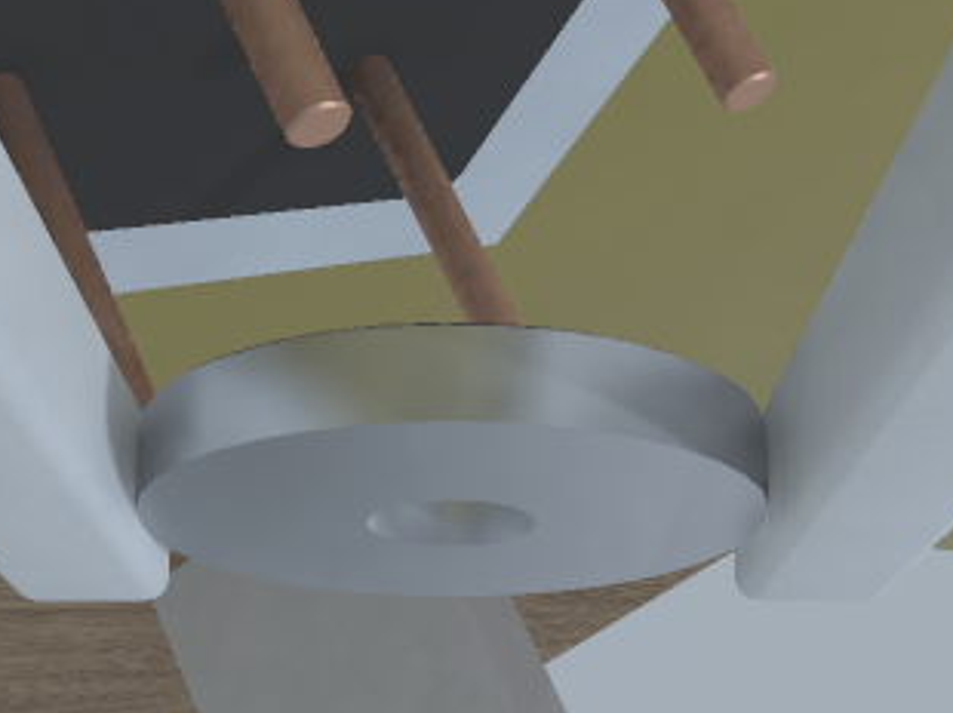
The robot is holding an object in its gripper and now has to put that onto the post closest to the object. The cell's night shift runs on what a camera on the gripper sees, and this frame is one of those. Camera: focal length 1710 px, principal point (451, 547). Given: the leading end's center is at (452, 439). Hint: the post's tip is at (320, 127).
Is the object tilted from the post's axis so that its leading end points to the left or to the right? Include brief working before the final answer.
Leading end at (452, 439)
10 mm back along its center line: (452, 566)
If it were straight, that would be at (507, 553)
The difference has a component of 55.4 px to the left
At about 13.41 px/mm, that's 55.4 / 13.41 = 4.1 mm
Its back end leans asin(4.1 / 10) = 24° that way, so its leading end points to the right
So: Right

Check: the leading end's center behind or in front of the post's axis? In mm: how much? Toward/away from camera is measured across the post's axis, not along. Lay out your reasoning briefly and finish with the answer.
Leading end at (452, 439), post at (320, 127)
Gap along the axis ≈ 32.5 mm
Pushed straight on, it lands at (287, 100)
Its miss has a component of 39.2 px toward the viewer
Scale that way ≈ 6.4 px/mm
Offset = 39.2 / 6.4 = 6.1 mm
So: 6.1 mm in front

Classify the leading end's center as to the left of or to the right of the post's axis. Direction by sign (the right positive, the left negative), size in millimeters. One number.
-1.4
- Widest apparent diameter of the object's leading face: 623 px
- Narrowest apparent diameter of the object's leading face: 202 px
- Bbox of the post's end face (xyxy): [287, 104, 353, 150]
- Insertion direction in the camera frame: [-0.41, -0.87, 0.28]
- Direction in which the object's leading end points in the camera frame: [0.00, -0.97, 0.26]
